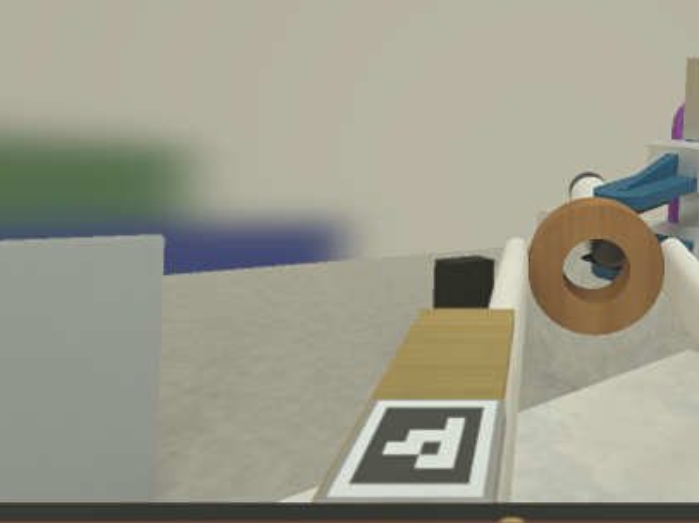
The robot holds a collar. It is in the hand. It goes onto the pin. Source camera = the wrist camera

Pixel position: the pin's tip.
(612, 250)
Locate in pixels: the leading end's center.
(592, 258)
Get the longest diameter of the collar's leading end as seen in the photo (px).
127 px
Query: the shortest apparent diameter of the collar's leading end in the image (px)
120 px
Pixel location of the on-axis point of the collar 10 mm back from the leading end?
(596, 271)
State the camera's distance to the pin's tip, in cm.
14.9 cm
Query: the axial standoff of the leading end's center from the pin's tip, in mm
1.5 mm
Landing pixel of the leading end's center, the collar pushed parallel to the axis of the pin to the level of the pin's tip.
(591, 257)
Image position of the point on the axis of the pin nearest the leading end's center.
(613, 252)
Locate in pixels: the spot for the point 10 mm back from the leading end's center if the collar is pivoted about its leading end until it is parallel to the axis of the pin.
(595, 271)
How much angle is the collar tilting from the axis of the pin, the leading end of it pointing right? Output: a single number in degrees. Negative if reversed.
-1
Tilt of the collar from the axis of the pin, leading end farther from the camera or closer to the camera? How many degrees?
farther, 1°
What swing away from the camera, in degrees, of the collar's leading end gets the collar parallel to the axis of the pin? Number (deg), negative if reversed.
-1
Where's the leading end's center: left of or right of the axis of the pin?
left
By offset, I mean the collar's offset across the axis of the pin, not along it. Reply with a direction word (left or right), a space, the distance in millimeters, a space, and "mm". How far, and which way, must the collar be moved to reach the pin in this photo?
right 6.5 mm
